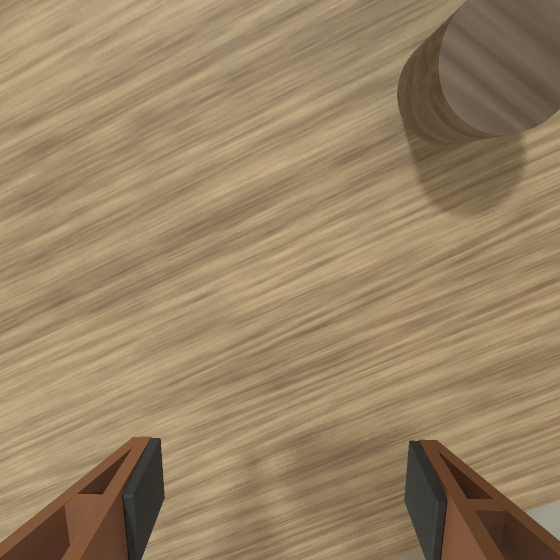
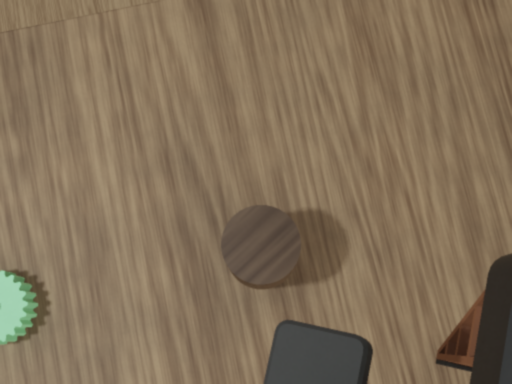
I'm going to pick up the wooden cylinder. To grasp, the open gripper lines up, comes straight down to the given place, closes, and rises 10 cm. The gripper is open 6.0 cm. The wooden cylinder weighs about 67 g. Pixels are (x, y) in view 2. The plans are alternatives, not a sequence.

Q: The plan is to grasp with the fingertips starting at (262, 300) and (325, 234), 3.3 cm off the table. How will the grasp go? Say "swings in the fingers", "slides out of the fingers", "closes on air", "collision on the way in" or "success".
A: slides out of the fingers

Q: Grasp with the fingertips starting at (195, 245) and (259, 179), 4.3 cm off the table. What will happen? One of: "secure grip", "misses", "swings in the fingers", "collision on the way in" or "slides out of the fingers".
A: slides out of the fingers

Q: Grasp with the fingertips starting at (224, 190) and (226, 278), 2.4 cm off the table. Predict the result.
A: A finger hits the wooden cylinder on the way in.

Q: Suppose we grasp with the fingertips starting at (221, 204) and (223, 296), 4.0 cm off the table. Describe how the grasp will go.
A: It slips out as the fingers close.

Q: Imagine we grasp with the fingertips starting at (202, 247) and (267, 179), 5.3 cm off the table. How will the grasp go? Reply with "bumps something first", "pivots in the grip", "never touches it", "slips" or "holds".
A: slips

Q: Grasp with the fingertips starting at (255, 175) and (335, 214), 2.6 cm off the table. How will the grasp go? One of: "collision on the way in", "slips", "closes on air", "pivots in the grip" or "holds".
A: closes on air

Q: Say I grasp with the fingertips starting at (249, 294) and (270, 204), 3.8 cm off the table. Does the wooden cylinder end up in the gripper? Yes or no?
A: Yes

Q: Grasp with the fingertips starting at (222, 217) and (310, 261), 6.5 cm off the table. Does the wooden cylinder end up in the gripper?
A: No
